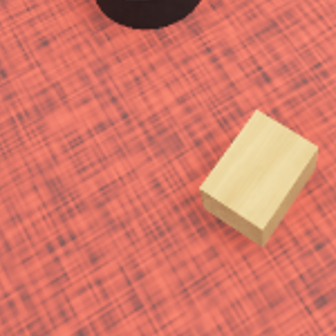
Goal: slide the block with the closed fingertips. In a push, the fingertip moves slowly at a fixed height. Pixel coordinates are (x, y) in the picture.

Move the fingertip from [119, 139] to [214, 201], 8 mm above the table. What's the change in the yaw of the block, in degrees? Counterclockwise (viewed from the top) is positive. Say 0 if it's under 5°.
28
